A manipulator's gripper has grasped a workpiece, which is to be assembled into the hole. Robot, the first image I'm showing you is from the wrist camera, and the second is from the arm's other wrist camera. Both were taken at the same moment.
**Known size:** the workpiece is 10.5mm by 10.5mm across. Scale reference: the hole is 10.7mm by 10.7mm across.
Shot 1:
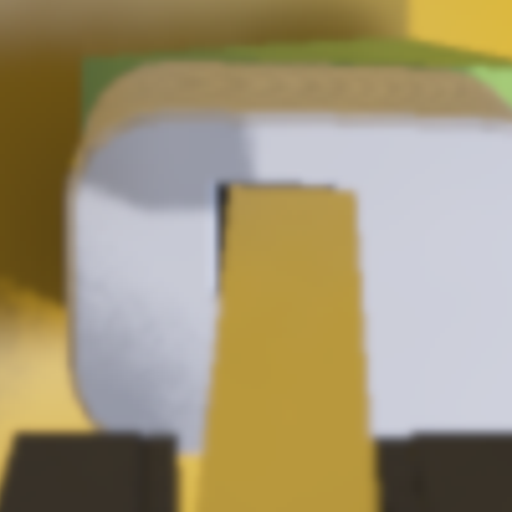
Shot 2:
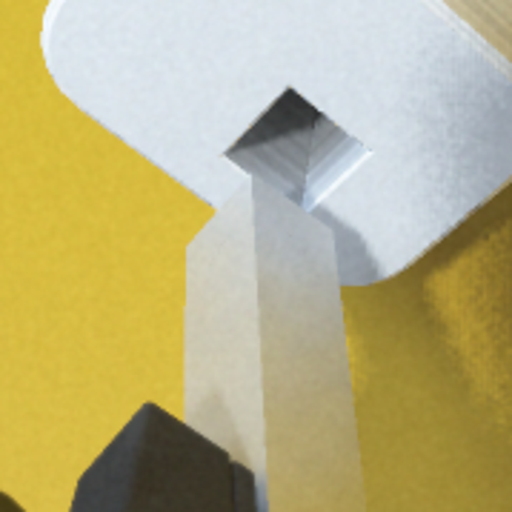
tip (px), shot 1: (292, 243)
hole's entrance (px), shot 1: (273, 240)
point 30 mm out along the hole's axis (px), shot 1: (291, 332)
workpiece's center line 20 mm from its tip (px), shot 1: (289, 343)
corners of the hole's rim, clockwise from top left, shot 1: (215, 182), (334, 184), (329, 298), (213, 295)
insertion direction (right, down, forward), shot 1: [0.02, -0.40, 0.92]
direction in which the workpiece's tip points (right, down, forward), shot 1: [0.08, -0.53, 0.84]
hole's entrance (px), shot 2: (295, 155)
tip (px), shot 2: (258, 236)
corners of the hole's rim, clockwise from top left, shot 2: (289, 89), (368, 152), (300, 216), (223, 157)
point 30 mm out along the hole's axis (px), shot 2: (263, 345)
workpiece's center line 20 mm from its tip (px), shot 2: (265, 357)
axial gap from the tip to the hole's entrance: 12.1 mm
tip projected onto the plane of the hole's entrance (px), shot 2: (271, 166)
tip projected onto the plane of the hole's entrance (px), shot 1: (285, 212)
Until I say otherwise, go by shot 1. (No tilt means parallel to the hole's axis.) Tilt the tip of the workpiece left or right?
Left
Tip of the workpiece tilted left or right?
Right
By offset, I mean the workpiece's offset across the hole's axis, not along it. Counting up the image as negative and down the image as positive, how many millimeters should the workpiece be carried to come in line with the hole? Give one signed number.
+2.7 mm
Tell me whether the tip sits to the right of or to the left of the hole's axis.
right
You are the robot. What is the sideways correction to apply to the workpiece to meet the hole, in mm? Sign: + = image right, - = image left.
-1.0 mm
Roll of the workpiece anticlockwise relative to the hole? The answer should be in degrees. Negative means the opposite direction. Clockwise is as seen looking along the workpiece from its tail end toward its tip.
1
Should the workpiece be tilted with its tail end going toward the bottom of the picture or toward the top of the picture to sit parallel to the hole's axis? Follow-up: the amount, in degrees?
9 degrees up
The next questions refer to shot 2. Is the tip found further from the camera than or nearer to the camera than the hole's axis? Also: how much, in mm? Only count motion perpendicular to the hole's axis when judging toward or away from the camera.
1.8 mm further
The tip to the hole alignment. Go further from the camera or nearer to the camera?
nearer
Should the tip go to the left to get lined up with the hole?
no
